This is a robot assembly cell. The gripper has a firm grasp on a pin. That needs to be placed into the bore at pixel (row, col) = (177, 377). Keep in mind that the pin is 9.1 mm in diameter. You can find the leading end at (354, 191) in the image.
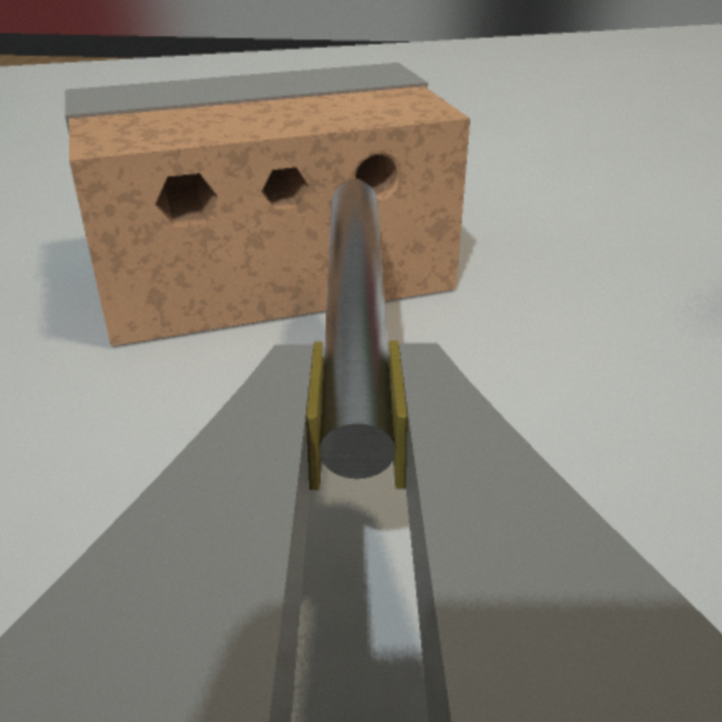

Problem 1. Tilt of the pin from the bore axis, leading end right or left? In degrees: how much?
17.1° right

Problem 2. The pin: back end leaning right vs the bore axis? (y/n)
no

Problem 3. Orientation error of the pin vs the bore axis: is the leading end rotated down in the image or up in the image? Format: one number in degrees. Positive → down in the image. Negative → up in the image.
-1.3
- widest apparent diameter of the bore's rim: 45 px
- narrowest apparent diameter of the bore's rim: 39 px
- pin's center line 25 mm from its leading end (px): (355, 250)
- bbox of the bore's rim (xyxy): [356, 155, 398, 198]
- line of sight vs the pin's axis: 24.0°
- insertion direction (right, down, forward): [-0.30, -0.53, 0.79]
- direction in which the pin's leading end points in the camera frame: [-0.01, -0.57, 0.82]
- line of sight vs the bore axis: 28.6°
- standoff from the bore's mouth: 6.5 mm
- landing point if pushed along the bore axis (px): (345, 179)
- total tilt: 17.2°
